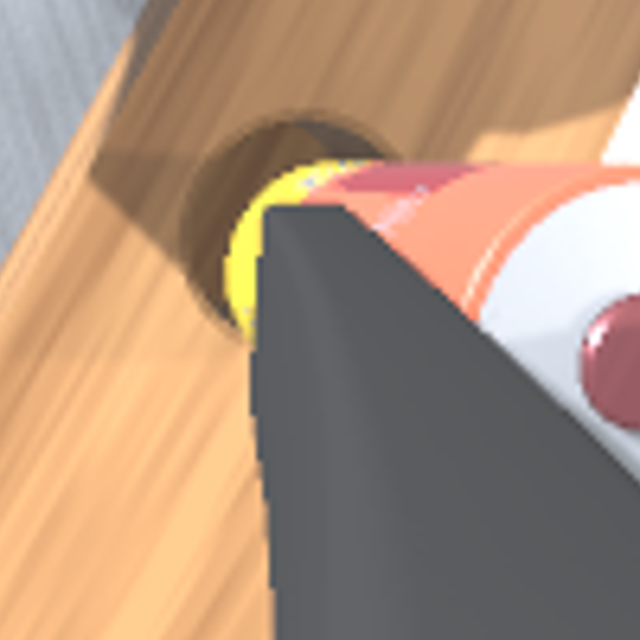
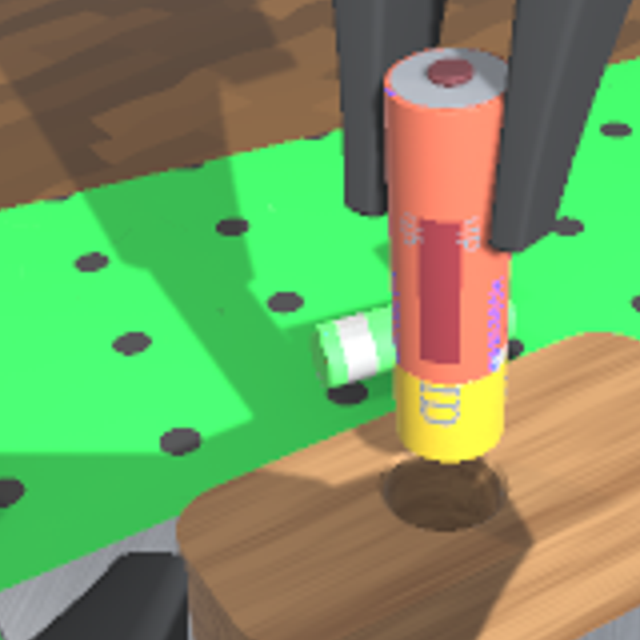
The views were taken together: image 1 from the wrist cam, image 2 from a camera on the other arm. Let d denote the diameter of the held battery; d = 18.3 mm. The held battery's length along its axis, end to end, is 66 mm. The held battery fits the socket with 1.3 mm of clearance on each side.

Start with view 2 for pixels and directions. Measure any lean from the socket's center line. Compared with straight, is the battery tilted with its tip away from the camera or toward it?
It's tilted with its tip away from the camera.
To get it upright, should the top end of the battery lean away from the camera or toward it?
away
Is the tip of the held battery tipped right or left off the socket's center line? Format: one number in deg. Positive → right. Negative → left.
+1
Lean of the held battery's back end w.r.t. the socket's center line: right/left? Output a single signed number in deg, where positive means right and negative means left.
-1
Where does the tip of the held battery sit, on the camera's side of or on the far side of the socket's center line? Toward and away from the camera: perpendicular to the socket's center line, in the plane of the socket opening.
Far side
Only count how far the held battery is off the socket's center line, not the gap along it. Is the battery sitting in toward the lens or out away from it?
out
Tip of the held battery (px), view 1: (333,272)
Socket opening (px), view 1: (303,235)
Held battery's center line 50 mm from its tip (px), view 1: (533,330)
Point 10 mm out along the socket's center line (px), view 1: (327,246)
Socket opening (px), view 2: (443,485)
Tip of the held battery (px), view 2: (449,426)
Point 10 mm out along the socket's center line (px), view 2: (444,442)
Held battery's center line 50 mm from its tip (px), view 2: (450,172)
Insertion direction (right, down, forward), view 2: [0.06, 0.76, 0.65]
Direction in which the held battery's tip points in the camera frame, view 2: [0.09, 0.72, 0.68]
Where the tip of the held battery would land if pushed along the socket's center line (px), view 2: (448,478)
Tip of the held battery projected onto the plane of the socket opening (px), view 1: (303,257)
